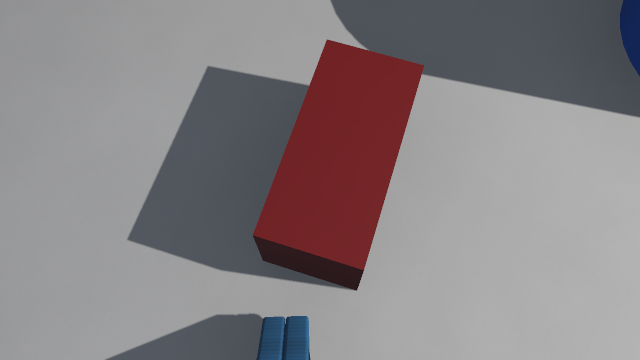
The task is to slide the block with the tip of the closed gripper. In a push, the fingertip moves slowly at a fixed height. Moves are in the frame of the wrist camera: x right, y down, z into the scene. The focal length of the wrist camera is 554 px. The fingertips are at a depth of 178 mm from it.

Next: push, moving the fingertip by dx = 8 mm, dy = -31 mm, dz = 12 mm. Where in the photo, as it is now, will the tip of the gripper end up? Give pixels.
[311, 238]

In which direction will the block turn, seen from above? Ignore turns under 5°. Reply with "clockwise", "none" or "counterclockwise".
none
